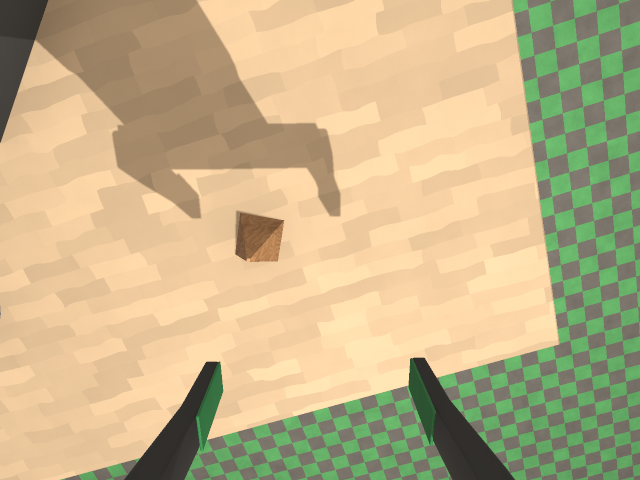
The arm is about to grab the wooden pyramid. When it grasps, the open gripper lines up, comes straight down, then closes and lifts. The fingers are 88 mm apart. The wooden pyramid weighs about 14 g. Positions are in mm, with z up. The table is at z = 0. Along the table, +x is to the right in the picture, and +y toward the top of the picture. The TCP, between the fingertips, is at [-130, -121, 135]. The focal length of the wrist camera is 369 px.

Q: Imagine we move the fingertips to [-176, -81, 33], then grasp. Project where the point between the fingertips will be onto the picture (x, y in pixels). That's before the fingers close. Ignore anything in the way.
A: [249, 234]

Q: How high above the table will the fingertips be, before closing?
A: 33 mm

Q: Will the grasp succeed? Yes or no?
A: Yes

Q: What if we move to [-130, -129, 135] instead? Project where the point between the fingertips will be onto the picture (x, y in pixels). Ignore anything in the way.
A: [316, 389]

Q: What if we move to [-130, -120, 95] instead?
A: [315, 329]
